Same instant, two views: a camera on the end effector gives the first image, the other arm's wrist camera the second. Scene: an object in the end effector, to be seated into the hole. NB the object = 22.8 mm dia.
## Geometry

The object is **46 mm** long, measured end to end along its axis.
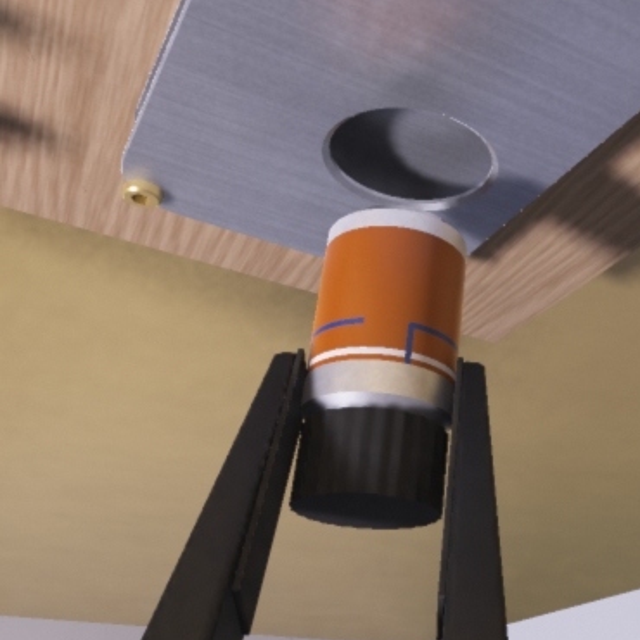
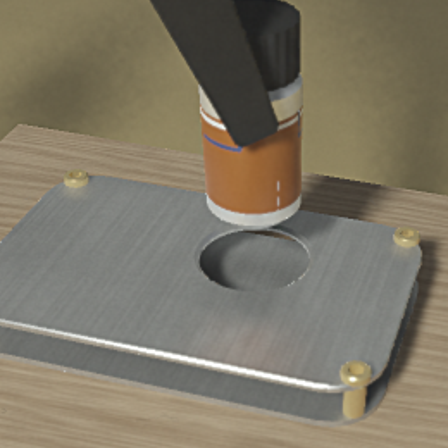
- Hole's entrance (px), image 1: (411, 163)
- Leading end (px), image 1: (399, 235)
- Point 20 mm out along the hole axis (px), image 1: (400, 262)
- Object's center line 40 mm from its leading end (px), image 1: (371, 468)
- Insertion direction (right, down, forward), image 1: [0.01, -0.88, 0.48]
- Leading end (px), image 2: (254, 206)
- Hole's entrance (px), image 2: (254, 255)
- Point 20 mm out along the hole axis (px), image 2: (252, 186)
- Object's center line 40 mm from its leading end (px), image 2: (249, 44)
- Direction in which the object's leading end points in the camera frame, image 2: [-0.04, 0.71, 0.70]
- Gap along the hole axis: 14.6 mm
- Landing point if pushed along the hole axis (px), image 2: (255, 256)
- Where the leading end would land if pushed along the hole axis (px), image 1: (407, 164)
